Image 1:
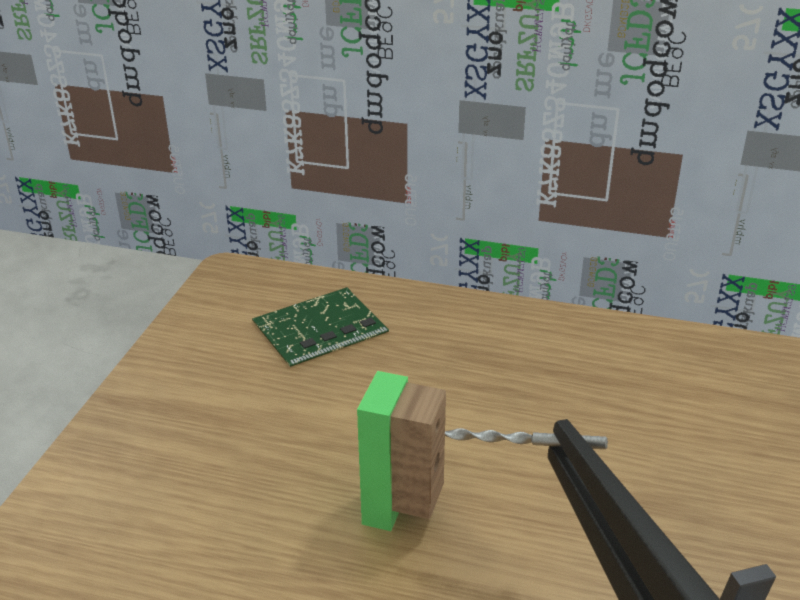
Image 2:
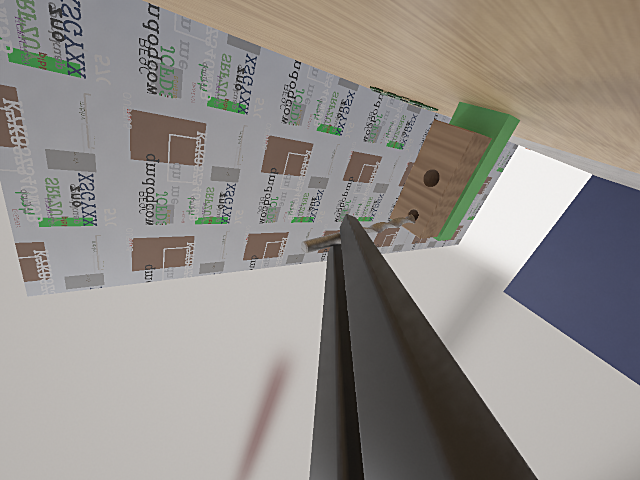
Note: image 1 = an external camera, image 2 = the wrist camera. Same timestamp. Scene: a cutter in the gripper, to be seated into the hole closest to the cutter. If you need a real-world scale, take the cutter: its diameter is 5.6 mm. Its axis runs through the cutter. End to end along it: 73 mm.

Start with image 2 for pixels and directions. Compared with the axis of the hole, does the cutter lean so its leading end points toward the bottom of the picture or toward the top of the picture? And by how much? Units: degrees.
8° up

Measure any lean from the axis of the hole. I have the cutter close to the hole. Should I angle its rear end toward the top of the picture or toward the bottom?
Top

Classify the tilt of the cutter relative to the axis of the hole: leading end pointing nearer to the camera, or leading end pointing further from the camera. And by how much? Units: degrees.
6° nearer

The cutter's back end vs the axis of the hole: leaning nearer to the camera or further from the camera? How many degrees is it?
6° further

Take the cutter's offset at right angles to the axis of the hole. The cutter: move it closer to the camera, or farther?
Farther

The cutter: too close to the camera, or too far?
Too close

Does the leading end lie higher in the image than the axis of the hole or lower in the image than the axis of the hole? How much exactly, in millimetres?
2 mm lower

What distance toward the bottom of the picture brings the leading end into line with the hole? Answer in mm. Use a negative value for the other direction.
-2
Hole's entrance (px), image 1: (437, 426)
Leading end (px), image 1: (446, 433)
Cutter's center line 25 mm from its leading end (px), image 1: (499, 436)
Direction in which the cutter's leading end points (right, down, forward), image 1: [-0.94, -0.01, 0.34]
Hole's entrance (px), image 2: (413, 215)
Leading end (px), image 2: (412, 218)
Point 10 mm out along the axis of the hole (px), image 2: (402, 215)
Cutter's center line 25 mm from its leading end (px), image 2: (381, 227)
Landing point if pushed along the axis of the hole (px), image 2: (418, 218)
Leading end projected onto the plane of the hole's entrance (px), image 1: (435, 431)

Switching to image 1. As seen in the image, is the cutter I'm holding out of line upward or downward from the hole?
downward

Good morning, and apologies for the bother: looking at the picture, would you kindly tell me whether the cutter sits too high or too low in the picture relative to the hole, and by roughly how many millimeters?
Too low, by 3 mm

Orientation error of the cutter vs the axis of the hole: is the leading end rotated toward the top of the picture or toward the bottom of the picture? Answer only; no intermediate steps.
Down

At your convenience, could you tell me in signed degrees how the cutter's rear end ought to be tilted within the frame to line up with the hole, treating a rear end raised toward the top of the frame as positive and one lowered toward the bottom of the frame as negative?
-8°

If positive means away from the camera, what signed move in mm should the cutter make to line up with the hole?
+3 mm
